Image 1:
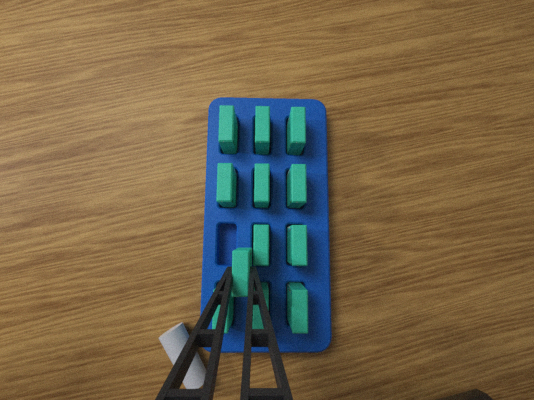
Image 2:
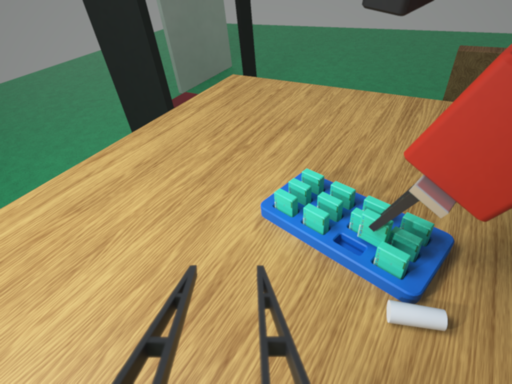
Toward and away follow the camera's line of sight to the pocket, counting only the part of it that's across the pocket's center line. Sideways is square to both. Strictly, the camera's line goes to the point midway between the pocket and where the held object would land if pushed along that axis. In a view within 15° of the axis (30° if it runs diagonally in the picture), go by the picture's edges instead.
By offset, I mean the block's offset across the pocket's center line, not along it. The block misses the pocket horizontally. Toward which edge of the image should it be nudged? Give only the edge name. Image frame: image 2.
left

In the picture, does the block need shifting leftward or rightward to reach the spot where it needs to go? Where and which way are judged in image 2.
It needs shifting leftward.
